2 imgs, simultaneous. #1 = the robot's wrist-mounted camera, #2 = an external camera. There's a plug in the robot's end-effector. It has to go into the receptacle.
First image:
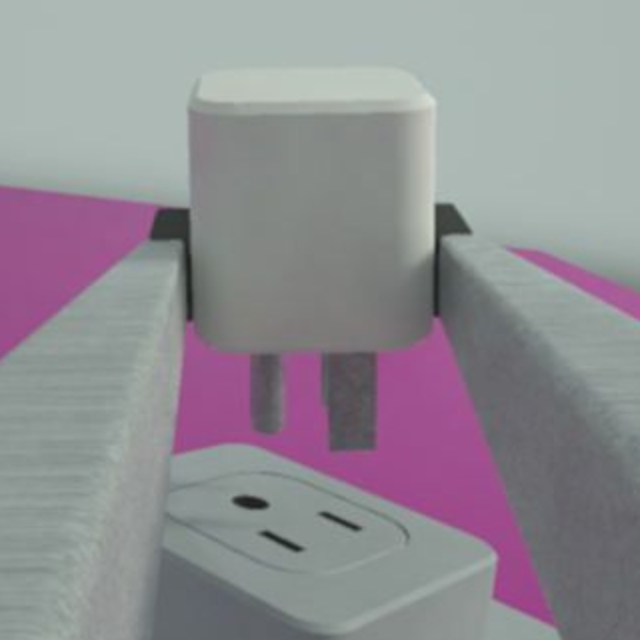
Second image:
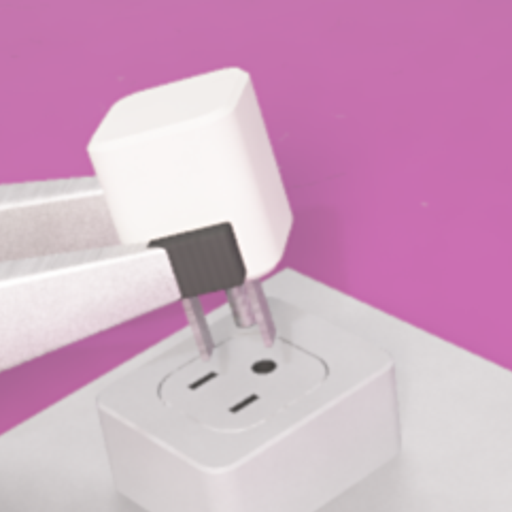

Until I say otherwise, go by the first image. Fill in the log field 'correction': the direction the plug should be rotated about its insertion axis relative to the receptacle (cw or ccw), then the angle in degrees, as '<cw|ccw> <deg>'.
cw 43
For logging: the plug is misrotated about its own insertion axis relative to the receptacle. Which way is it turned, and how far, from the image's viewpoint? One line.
counterclockwise 43 degrees
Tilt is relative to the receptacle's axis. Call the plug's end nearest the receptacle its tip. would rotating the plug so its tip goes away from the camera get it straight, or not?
no
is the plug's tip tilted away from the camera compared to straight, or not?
yes
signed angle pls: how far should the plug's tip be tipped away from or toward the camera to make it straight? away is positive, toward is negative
-11°
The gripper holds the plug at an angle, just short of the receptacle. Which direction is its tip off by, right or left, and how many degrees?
Right, 7 degrees
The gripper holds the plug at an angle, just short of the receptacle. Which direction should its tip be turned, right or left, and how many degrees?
Left, 7 degrees
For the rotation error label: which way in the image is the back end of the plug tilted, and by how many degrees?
Left, 7°
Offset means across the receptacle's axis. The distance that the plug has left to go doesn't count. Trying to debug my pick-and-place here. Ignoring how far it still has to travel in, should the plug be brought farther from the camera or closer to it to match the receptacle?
Closer
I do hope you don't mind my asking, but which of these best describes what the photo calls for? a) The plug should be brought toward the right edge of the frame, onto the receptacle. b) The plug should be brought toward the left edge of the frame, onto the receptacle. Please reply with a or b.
b
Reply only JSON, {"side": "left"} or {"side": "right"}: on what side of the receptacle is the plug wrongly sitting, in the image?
{"side": "right"}
